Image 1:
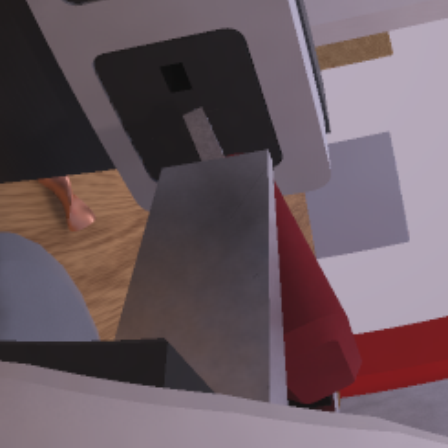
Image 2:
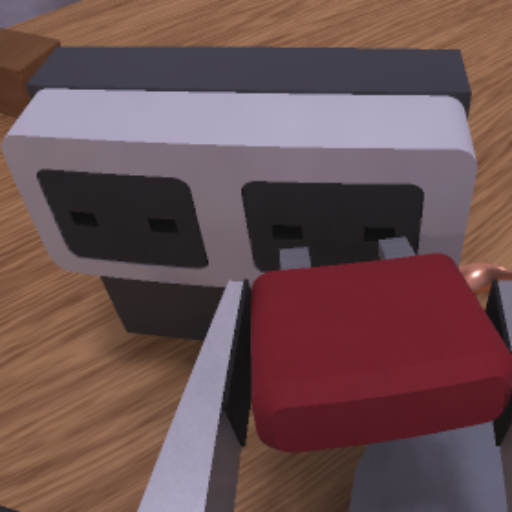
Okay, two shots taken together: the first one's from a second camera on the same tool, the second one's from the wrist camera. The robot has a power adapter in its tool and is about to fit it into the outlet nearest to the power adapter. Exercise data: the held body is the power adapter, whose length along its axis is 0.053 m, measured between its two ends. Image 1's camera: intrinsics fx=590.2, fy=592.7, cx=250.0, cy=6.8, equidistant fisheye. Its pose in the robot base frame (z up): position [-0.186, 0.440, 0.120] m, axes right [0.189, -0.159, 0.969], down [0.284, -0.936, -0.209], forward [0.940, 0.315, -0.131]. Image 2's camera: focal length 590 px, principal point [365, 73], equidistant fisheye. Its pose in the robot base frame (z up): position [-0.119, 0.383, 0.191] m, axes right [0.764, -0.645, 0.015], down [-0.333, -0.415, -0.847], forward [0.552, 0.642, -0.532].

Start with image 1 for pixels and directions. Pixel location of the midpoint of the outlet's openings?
[192, 115]
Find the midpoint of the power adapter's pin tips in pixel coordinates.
[211, 149]
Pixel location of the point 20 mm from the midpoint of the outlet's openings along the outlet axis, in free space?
[184, 185]
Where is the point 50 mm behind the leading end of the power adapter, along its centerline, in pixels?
[312, 363]
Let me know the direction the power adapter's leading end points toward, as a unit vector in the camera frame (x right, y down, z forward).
[-0.36, -0.56, 0.75]
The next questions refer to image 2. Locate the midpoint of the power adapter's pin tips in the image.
[343, 250]
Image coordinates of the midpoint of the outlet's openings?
[333, 233]
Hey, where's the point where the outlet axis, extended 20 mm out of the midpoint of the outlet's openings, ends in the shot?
[329, 301]
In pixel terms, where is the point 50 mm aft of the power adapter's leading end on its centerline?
[389, 406]
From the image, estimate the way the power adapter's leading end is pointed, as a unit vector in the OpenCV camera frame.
[-0.17, -0.21, 0.96]
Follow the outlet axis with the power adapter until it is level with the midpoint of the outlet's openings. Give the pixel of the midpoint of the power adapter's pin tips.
[344, 221]
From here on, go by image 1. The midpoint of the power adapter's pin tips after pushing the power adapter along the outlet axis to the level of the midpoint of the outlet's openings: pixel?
[213, 121]
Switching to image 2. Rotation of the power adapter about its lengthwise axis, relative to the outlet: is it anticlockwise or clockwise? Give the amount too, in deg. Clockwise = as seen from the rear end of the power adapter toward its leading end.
anticlockwise, 1°
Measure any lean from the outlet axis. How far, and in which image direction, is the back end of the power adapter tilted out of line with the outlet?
9° to the right
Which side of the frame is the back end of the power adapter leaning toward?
Right
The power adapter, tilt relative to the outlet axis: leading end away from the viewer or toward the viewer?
away
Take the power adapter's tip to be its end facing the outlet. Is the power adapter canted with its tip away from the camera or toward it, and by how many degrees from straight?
Tip away from the camera, 20°
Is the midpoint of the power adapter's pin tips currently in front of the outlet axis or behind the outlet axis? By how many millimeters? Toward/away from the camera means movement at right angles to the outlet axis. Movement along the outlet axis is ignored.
in front, 4.3 mm
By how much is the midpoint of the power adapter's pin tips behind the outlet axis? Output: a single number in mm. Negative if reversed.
-4.3
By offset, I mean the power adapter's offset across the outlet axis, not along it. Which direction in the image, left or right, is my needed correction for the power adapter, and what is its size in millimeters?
Left, 2.5 mm
